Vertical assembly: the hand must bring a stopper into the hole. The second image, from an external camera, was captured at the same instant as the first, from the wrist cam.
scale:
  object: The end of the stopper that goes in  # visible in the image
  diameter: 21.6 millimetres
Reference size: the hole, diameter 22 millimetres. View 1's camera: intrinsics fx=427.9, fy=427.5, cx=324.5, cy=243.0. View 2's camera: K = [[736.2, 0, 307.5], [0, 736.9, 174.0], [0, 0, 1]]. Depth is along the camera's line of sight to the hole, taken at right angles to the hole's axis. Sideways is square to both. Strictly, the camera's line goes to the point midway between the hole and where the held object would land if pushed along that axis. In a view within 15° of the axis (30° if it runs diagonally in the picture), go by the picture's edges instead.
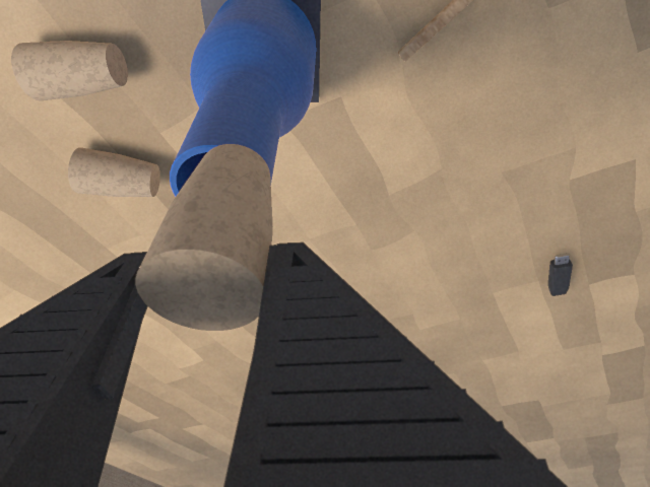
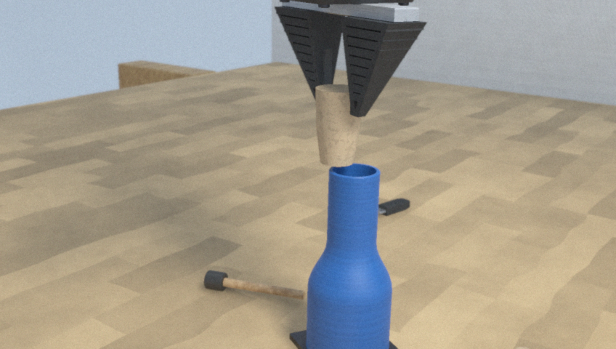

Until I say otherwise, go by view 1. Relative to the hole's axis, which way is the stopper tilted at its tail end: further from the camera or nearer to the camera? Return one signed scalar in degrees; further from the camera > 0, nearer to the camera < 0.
0

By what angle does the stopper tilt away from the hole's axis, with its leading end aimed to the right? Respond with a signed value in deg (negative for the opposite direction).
0

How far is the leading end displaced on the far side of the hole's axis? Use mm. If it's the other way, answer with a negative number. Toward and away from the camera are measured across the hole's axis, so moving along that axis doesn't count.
-8.7

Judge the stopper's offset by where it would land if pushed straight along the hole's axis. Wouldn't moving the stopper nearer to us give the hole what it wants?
No

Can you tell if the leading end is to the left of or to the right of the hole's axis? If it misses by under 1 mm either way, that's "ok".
Right
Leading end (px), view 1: [235, 174]
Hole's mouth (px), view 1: [219, 188]
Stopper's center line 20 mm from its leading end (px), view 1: [220, 230]
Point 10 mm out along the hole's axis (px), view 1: [211, 213]
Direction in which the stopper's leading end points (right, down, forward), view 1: [0.01, -0.70, 0.72]
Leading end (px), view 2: [336, 162]
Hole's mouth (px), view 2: [354, 170]
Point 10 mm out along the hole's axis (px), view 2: [355, 150]
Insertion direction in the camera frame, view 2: [-0.02, 0.96, 0.29]
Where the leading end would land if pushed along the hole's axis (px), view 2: [336, 168]
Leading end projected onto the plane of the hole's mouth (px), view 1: [238, 166]
